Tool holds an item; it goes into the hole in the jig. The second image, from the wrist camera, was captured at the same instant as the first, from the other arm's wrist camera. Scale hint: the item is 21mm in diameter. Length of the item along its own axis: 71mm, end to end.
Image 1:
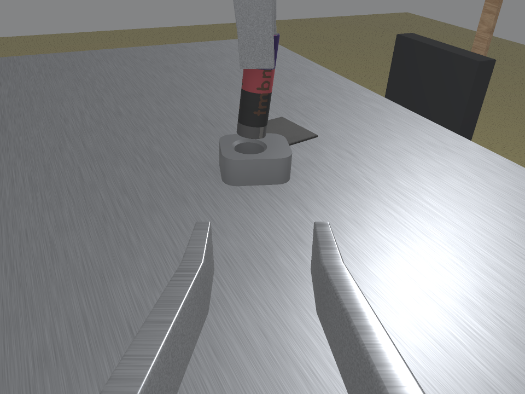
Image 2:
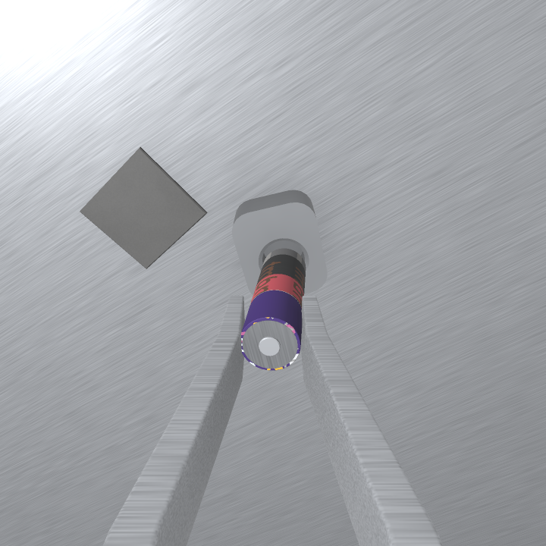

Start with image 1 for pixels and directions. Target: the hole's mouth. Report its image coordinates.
(249, 146)

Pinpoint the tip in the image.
(251, 134)

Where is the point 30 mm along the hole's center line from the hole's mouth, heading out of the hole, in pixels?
(250, 106)

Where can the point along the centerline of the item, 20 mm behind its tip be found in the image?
(254, 106)

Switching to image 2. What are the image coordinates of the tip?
(284, 268)

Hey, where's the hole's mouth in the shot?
(283, 261)

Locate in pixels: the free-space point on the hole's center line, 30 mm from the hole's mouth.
(285, 290)

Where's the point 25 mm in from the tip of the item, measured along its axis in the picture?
(280, 289)

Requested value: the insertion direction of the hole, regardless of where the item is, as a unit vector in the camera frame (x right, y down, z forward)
[0.00, -0.45, 0.89]

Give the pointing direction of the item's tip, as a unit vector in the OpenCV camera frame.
[0.10, -0.38, 0.92]

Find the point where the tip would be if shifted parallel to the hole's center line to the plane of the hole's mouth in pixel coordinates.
(283, 259)

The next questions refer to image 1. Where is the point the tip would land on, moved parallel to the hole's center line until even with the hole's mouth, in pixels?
(250, 146)

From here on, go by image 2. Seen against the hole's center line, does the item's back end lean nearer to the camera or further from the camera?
Nearer

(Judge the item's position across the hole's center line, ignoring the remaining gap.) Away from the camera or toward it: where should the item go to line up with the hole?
Away from it

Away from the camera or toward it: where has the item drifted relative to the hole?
Toward it

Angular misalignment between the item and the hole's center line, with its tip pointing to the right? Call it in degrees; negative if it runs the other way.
5
